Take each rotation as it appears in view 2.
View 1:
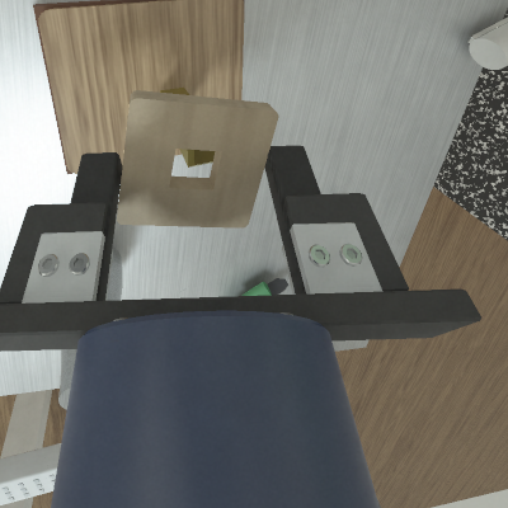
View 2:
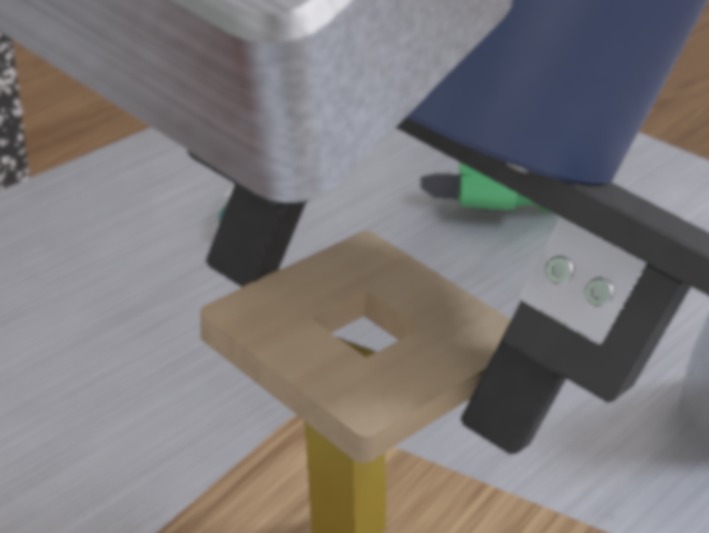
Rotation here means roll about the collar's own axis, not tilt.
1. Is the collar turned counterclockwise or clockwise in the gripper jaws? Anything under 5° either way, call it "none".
clockwise
